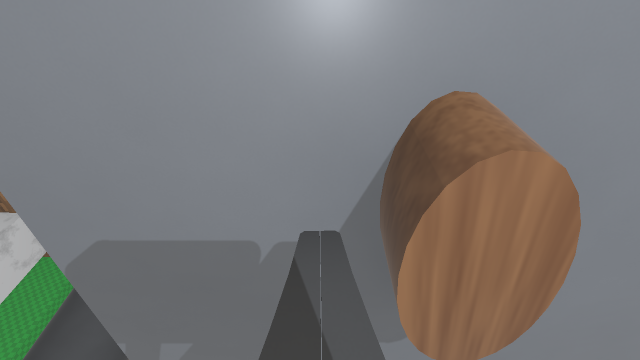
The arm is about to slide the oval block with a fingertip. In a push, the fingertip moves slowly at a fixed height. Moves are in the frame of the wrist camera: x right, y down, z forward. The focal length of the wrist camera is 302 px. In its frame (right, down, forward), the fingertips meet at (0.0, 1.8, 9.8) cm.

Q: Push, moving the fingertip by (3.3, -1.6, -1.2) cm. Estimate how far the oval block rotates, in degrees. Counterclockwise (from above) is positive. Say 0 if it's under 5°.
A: -20
